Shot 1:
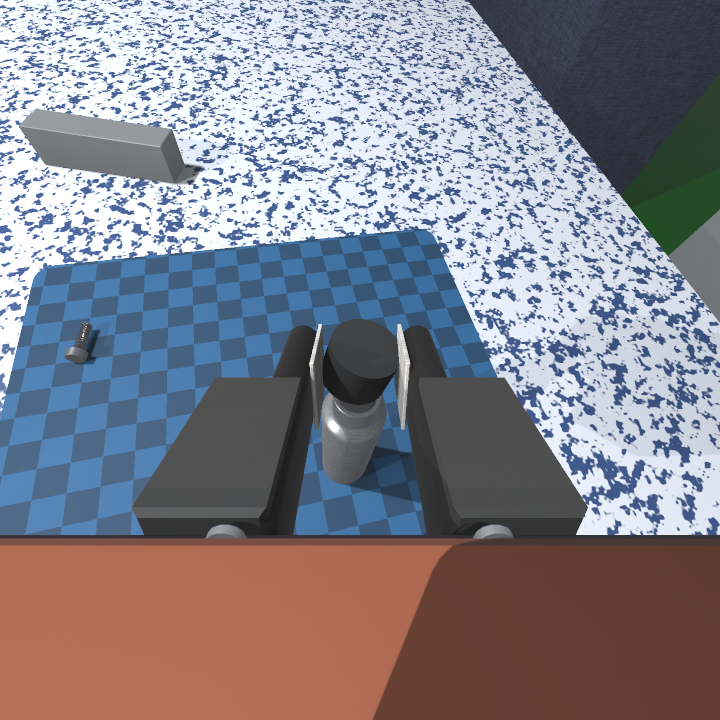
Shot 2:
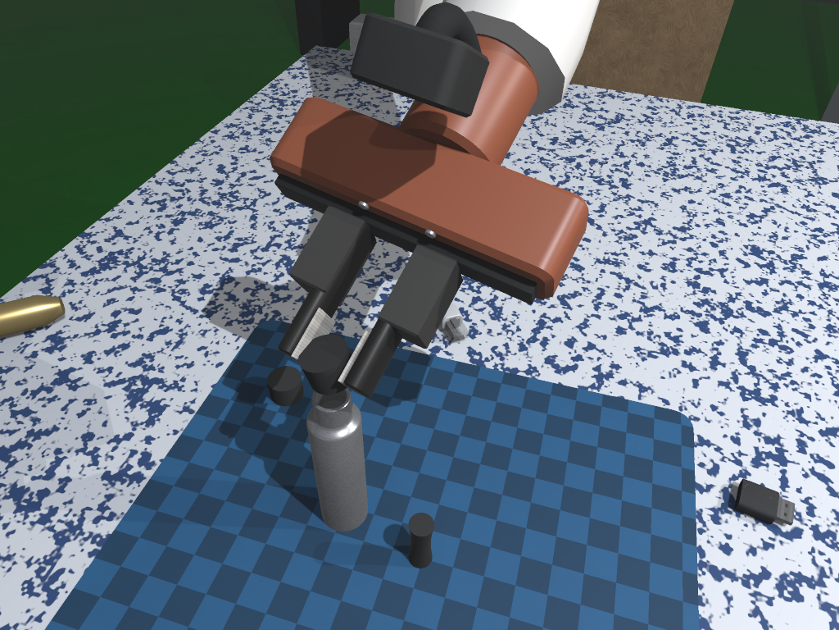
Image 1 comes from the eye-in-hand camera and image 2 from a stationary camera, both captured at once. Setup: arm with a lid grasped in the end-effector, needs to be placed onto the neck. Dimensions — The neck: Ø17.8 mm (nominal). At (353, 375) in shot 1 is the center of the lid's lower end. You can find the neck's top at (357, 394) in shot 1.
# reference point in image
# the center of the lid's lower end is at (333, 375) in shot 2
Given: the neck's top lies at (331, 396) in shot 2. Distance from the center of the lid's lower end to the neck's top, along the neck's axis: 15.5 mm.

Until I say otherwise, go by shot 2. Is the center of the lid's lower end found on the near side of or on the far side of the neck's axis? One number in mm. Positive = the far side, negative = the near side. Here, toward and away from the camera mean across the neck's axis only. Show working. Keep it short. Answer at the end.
Shot 2: bottom at (333, 375), neck at (331, 396)
Shot 1: bottom at (353, 375), neck at (357, 394)
Let g be the gap along the axis, d the offset away from shot 2's camera, and s the offset to the right in shot 2
s ≈ 2.2 mm
In shot 2 it looks 8.9 mm out along the axis: 0.64 g + 0.76 d = 8.9
In shot 1 it looks 5.6 mm out along the axis: 0.41 g - 0.59 d - 0.7 s = 5.6
Solving: g = 15.5 mm, d = -1.3 mm
Final answer: -1.3
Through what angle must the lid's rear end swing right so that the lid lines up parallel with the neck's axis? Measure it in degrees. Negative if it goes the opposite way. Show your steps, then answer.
Bottom at (333, 375)
10 mm back along its center line: (326, 360)
If it were straight, that would be at (332, 360)
The difference has a component of 5.5 px left
At about 2.33 px/mm, that's 5.5 / 2.33 = 2.4 mm
Its rear end leans asin(2.4 / 10) = 14° that way, so its bottom points right
Final answer: 14
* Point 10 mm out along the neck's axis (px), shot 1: (360, 382)
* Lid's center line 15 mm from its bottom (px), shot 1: (366, 347)
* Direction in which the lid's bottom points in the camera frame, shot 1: [-0.28, 0.58, 0.77]
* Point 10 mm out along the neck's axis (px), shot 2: (329, 382)
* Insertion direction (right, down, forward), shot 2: [-0.02, 0.73, 0.68]
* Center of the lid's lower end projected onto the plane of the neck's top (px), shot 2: (336, 398)
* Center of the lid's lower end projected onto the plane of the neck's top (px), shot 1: (350, 394)
